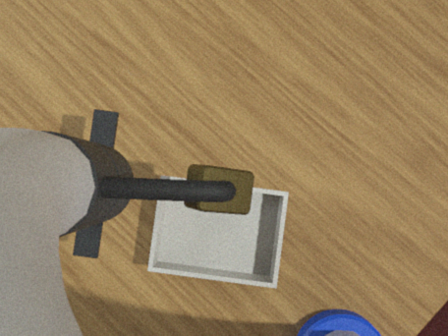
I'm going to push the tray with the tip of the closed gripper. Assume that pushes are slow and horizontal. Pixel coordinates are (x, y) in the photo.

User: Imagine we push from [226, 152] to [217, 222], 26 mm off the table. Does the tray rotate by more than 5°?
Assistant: No
